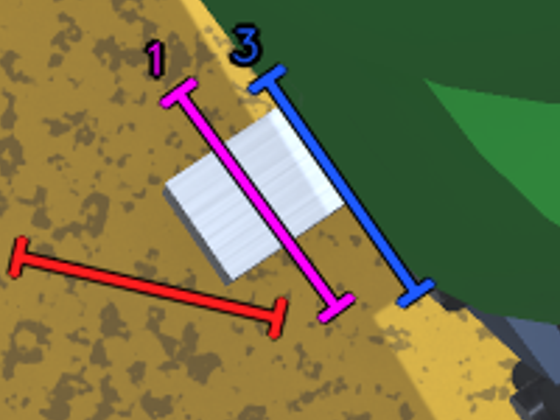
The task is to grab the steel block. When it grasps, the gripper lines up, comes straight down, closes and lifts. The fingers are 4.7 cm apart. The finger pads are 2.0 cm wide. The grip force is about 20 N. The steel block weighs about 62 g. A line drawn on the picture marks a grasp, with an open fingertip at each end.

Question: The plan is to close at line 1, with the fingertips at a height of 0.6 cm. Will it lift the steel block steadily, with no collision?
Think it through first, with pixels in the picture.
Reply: Open fingertips: (178, 93) and (336, 308)
Way in: clear.
The fingers overlap it by 0.9 cm from their tips.
Width at the pads: 1.9 cm
Once gripped, the pads press on it head-on.
Weight: about 62 g
Center of mass: (260, 192), 0.1 cm horizontally from the middle of where it's gripped
The pads can hold that.
Answer: Yes.
